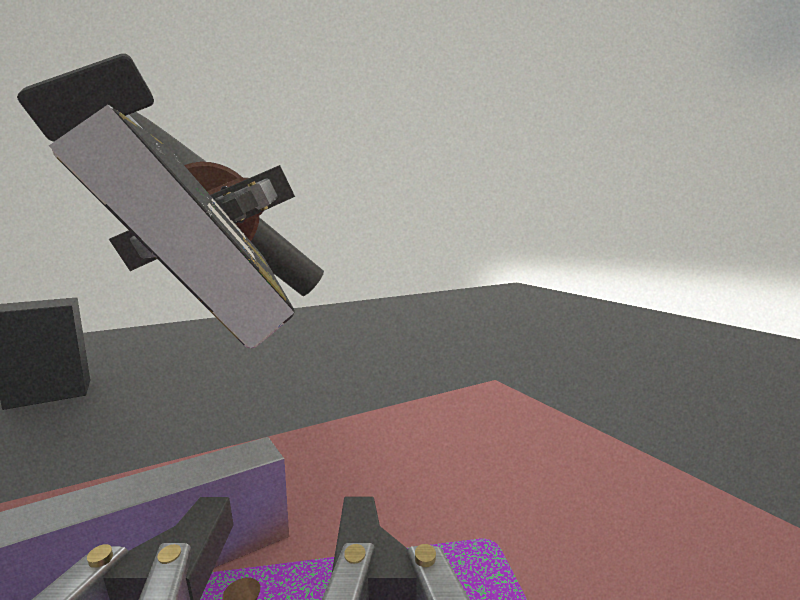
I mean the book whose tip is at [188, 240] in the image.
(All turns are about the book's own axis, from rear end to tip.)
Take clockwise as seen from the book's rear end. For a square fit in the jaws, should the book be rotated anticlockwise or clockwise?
anticlockwise
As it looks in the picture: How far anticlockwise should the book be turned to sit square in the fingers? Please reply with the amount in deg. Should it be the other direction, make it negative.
-12.9
